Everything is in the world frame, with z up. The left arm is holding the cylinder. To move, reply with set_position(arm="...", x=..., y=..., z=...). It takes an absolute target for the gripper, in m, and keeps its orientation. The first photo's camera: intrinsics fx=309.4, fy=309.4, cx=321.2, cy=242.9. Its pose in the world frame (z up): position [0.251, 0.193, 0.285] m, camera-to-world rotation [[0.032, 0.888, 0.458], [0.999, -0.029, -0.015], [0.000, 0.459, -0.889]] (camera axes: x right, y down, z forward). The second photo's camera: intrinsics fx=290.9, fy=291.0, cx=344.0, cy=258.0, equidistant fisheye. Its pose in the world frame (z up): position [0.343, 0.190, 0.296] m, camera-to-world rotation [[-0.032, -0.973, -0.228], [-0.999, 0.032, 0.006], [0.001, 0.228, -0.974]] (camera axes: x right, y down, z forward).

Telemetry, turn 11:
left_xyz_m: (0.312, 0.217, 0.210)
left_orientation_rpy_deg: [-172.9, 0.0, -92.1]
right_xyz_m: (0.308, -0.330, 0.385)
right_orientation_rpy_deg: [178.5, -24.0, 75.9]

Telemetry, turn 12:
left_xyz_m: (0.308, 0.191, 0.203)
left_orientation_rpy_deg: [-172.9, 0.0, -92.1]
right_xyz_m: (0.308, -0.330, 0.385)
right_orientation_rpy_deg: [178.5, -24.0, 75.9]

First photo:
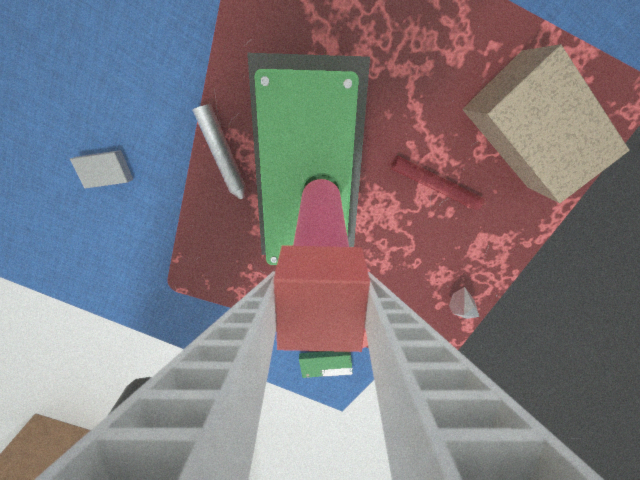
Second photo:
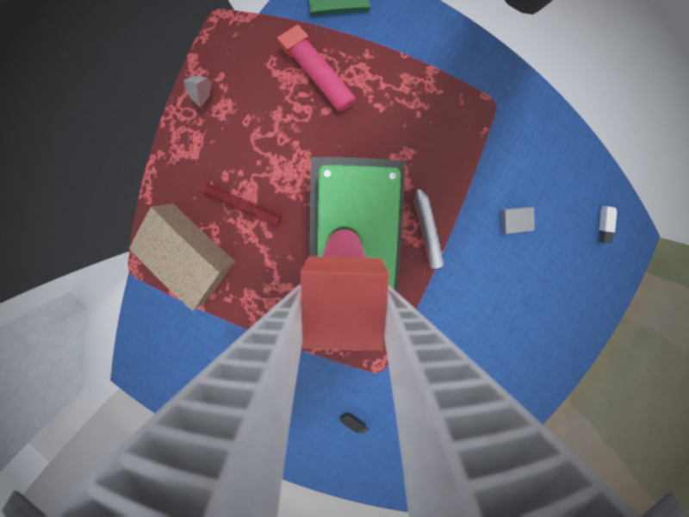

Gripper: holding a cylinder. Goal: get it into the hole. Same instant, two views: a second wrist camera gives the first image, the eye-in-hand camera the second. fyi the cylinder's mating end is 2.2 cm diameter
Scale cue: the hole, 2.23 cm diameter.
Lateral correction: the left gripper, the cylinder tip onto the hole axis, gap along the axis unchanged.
set_position(arm="left", x=0.308, y=0.191, z=0.203)
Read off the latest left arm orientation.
[-172.9, 0.0, -92.1]
